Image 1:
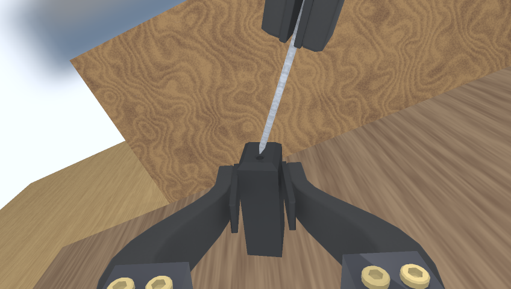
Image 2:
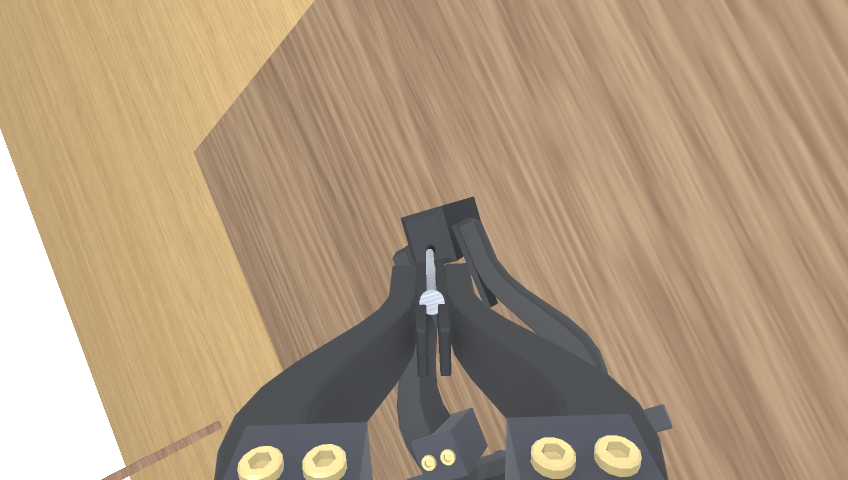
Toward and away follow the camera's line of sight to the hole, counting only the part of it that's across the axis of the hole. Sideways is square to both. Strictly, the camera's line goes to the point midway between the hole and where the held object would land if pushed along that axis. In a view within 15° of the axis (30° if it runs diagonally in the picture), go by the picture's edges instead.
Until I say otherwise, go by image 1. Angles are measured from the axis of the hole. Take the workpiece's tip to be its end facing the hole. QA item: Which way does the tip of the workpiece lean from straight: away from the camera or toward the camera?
The tip leans 8° away from the camera.
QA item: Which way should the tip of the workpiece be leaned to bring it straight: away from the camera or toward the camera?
The tip should be leaned 8° toward the camera.
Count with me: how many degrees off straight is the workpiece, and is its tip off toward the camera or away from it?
8 degrees, away from the camera.
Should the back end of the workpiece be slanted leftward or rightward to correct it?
It should be slanted leftward.
